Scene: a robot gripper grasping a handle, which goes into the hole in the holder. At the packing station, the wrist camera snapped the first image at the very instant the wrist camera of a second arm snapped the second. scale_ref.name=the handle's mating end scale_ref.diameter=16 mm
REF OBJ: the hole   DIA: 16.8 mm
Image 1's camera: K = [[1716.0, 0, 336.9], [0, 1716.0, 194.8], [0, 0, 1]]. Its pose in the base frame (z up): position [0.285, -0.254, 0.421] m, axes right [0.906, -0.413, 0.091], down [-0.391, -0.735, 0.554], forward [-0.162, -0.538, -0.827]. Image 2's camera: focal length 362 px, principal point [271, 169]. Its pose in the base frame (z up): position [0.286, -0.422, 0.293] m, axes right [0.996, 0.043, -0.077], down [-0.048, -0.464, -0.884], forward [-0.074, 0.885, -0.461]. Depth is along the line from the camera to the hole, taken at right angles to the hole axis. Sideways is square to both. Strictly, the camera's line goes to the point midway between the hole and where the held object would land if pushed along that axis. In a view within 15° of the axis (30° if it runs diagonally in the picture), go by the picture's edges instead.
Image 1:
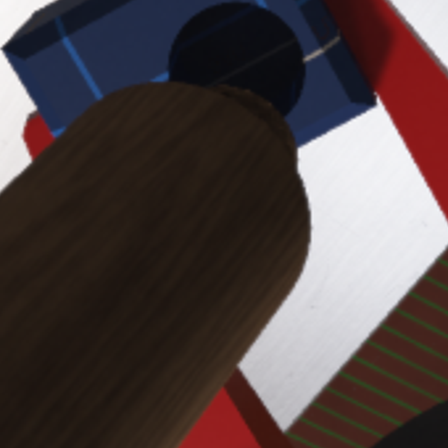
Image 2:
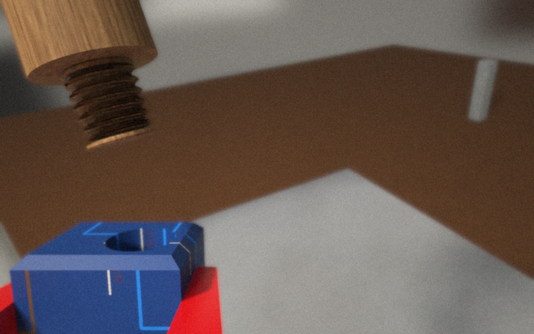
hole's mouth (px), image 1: [236, 70]
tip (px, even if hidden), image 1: [231, 151]
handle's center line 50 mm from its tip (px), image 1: [47, 362]
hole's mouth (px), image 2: [141, 238]
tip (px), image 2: [123, 141]
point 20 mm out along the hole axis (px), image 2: [136, 160]
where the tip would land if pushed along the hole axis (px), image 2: [130, 244]
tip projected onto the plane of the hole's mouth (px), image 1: [241, 101]

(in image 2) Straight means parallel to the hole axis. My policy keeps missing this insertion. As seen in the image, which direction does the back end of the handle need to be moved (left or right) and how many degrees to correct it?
Right, 15 degrees

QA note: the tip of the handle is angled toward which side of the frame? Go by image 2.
Right

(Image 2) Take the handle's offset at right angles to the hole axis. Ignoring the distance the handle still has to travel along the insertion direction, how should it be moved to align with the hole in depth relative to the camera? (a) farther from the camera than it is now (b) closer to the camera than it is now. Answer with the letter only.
a

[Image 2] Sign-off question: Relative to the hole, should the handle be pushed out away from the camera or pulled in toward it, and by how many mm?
Out away from the camera, 3 mm

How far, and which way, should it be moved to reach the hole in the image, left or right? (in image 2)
3 mm right

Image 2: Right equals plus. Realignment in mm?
3 mm

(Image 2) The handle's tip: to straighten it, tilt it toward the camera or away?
Away, by 7°.

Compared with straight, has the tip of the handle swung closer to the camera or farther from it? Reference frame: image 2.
closer
